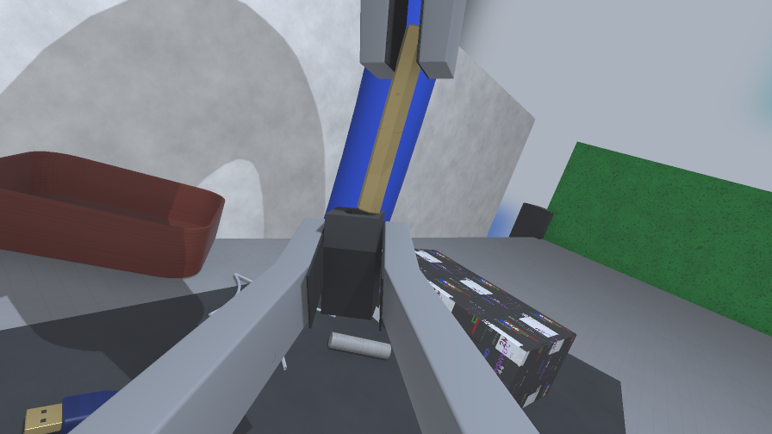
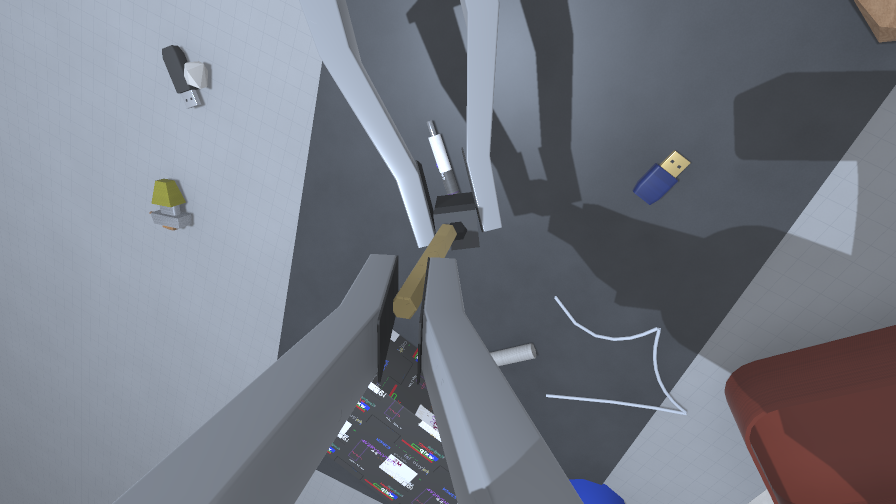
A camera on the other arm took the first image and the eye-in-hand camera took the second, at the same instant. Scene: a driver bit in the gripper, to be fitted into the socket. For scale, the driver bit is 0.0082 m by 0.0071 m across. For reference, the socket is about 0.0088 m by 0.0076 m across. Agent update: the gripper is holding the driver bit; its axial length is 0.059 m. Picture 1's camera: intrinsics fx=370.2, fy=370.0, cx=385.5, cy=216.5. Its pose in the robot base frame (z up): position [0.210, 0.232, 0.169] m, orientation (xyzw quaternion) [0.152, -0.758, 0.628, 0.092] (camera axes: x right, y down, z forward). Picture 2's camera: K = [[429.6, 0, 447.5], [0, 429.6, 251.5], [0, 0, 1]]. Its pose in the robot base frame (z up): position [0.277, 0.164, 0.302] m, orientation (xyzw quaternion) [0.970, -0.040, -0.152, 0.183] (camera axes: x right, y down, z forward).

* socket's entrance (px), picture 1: x=356, y=212
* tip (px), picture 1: x=367, y=211
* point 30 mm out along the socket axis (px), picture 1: x=361, y=120
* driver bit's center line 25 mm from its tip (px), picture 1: x=388, y=137
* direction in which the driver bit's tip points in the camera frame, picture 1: [-0.27, 0.95, 0.15]
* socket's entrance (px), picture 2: x=456, y=231
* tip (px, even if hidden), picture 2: x=447, y=232
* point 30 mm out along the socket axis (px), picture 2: x=456, y=257
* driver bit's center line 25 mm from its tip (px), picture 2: x=432, y=258
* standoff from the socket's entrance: 0.8 mm
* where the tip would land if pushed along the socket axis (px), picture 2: x=447, y=231
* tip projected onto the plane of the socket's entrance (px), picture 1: x=367, y=213

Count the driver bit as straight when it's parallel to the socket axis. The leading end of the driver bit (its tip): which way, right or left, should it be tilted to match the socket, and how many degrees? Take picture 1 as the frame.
Right, 12°

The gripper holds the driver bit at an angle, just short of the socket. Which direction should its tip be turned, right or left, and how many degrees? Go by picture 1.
Right, 12 degrees

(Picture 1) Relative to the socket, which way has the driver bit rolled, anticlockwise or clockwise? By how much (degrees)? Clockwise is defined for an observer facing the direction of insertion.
11° clockwise

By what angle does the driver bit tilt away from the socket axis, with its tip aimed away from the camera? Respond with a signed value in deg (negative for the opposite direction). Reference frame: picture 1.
-1

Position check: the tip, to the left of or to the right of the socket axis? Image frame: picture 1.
right

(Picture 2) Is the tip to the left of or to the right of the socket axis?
left

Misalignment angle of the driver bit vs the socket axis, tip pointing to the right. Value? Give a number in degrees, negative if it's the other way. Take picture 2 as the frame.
11

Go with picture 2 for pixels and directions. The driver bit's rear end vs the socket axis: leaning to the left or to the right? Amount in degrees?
11° left

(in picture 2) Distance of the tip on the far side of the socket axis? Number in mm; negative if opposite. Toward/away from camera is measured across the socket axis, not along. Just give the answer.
0.4
